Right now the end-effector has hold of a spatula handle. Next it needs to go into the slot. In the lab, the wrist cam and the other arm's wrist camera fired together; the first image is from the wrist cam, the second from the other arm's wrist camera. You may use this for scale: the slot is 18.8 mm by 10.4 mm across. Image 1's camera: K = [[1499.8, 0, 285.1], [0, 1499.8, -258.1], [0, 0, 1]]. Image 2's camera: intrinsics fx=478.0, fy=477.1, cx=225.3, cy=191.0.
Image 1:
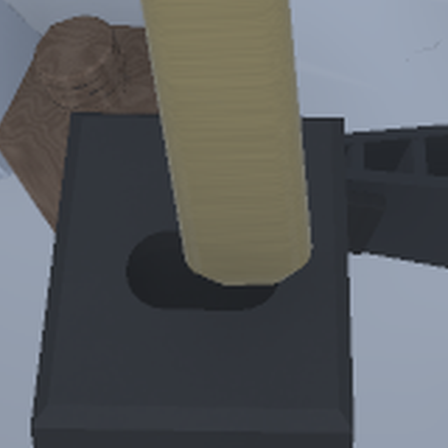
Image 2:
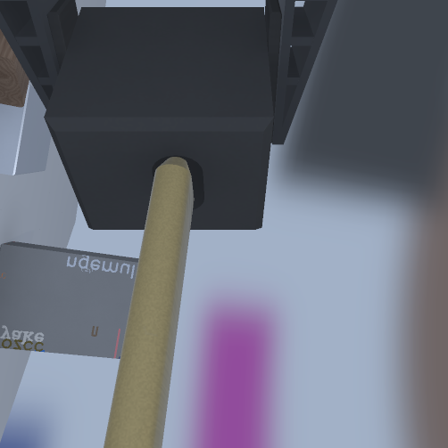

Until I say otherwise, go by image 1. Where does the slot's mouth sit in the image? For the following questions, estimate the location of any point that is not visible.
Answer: (203, 269)

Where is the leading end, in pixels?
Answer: (250, 269)

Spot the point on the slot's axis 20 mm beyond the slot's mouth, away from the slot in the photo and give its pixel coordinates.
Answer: (203, 176)

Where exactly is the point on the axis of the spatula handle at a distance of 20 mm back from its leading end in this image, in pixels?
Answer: (236, 164)

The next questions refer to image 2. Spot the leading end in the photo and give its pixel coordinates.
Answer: (177, 170)

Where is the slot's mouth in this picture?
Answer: (179, 185)

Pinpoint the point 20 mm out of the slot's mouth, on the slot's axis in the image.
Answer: (172, 269)

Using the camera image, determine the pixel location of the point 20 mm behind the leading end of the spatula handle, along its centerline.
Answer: (163, 261)

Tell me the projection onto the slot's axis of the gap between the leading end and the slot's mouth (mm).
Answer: 0.7

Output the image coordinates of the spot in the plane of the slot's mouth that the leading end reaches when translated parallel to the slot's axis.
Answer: (178, 167)

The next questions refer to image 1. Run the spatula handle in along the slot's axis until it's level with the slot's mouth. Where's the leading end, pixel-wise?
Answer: (250, 272)

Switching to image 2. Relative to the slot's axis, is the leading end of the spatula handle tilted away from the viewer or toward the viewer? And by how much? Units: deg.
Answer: 6 degrees toward

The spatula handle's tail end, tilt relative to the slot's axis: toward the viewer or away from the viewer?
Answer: Away

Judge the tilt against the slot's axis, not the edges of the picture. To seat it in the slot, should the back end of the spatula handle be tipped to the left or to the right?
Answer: right

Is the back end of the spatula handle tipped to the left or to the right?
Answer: left

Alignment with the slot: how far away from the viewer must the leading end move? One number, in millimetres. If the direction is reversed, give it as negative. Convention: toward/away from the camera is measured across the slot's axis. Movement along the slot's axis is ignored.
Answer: 5.7

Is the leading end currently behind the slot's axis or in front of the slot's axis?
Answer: In front

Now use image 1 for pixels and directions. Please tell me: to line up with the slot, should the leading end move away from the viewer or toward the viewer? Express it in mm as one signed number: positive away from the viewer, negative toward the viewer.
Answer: 0.3
